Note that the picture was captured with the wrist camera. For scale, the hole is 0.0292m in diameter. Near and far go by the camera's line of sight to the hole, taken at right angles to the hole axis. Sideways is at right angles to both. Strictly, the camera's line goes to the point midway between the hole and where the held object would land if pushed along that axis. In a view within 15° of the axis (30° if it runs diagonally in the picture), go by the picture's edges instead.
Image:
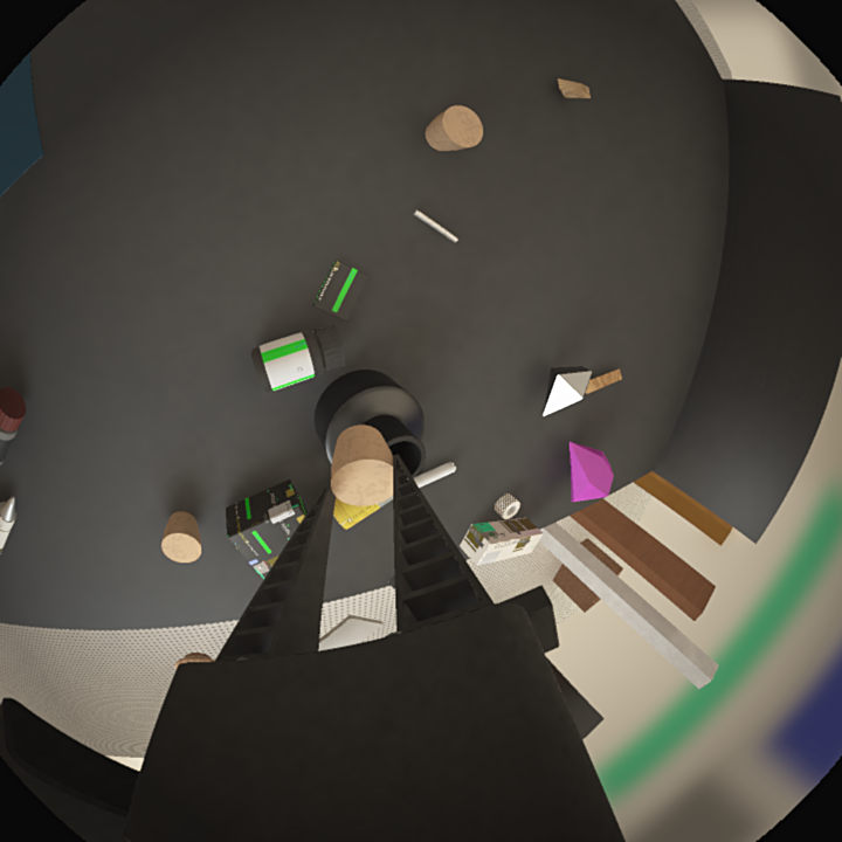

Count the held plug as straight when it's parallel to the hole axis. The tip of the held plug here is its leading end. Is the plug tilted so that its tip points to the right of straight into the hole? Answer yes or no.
yes

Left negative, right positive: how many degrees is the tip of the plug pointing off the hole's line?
18°

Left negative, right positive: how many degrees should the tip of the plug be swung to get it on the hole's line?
-18°

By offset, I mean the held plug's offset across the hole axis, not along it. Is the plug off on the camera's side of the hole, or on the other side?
the camera's side

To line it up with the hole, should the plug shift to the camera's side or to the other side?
the other side

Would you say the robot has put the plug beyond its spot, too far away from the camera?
No

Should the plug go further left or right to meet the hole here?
right
